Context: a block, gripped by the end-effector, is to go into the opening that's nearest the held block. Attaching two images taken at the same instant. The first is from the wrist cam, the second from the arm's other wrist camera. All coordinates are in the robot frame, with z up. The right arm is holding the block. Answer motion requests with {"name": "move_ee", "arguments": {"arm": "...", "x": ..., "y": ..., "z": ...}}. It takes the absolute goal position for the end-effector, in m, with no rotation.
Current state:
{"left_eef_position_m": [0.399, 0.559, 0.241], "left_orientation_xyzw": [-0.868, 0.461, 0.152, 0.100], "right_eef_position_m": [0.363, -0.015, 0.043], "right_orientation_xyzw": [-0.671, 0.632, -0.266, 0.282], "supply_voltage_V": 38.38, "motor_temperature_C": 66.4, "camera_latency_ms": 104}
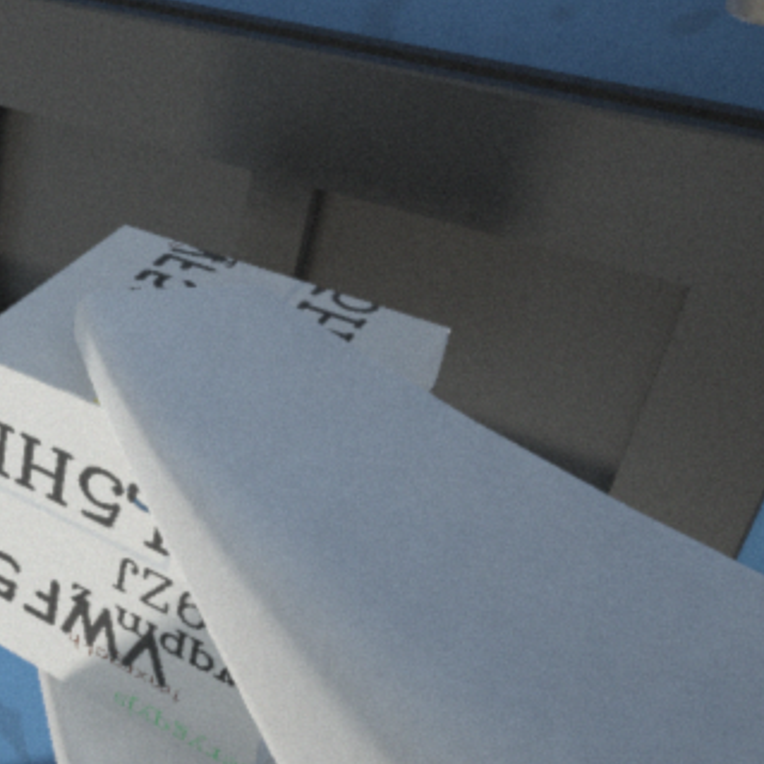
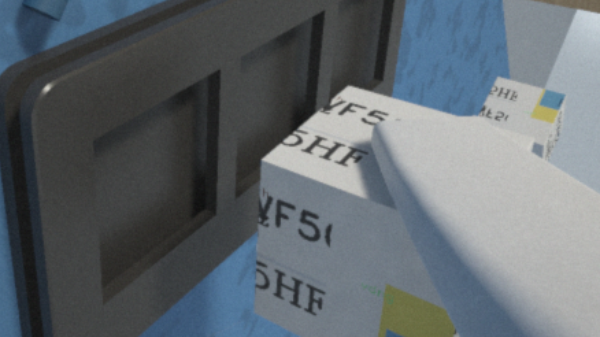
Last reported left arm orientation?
[-0.868, 0.461, 0.152, 0.100]
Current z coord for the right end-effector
0.043 m
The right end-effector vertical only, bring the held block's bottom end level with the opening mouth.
{"name": "move_ee", "arguments": {"arm": "right", "x": 0.363, "y": -0.015, "z": 0.024}}
